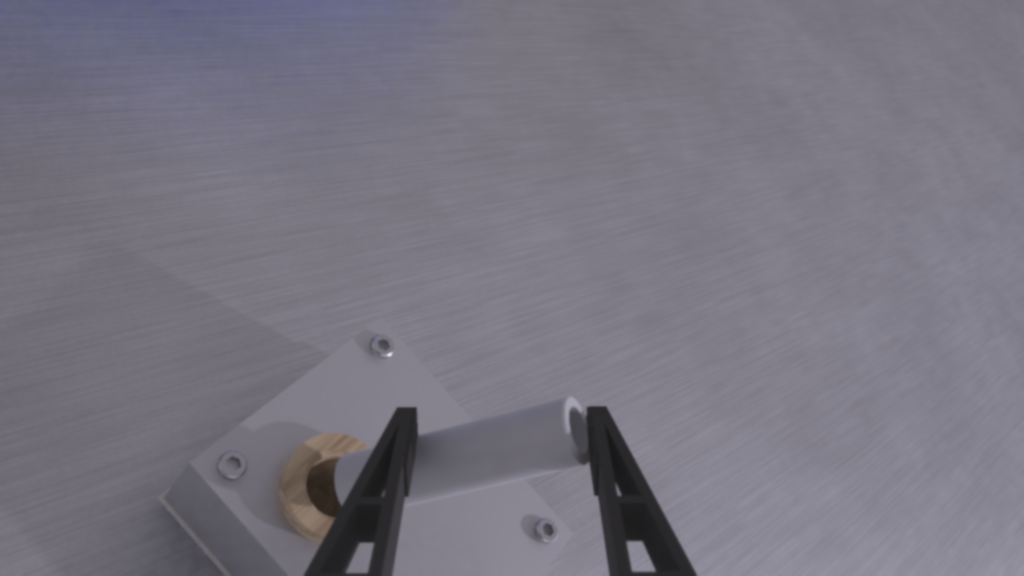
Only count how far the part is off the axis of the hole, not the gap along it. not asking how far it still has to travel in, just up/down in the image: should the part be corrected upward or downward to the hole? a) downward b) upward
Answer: b
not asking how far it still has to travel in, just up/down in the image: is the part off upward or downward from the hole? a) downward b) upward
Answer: a
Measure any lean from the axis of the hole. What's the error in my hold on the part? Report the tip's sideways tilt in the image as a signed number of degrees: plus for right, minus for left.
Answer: -33°
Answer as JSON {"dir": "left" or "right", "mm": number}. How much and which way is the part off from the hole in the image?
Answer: {"dir": "right", "mm": 1}
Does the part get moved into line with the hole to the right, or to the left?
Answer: left
